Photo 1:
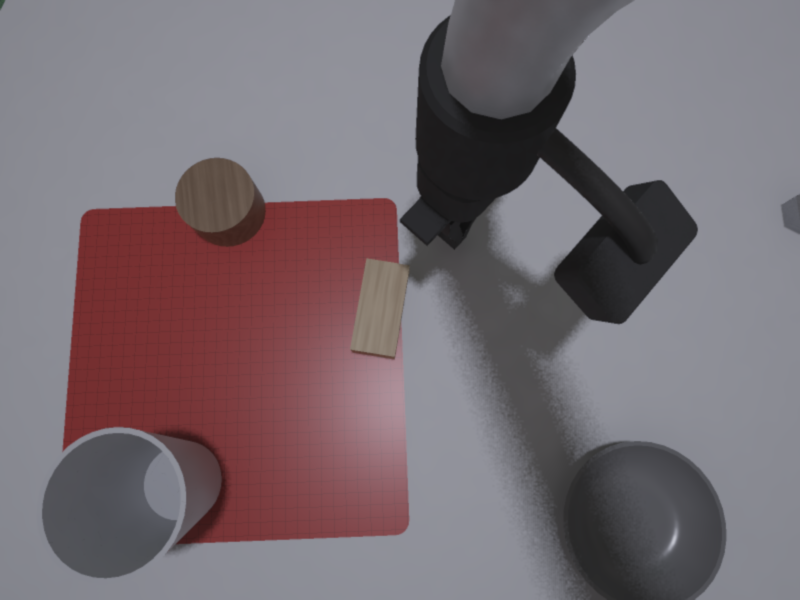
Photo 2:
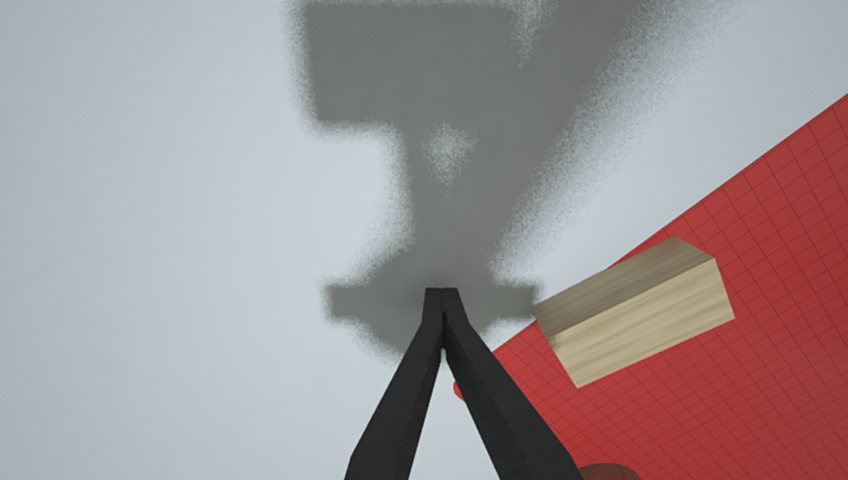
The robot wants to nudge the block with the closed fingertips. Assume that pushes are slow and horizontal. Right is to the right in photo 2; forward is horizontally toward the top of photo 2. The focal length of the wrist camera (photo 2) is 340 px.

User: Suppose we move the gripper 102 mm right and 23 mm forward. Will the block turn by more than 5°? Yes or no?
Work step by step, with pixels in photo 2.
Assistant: The push goes from (440, 305) to (677, 260).
In photo 2, it goes mostly right.
The center of mass is at (624, 313). Projected to the push's height, it's at (617, 305).
The push's line passes above the center of mass.
Pushing right, above the center of mass, turns it clockwise.
Answer: Yes

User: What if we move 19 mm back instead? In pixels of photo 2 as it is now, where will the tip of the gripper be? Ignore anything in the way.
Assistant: (440, 340)
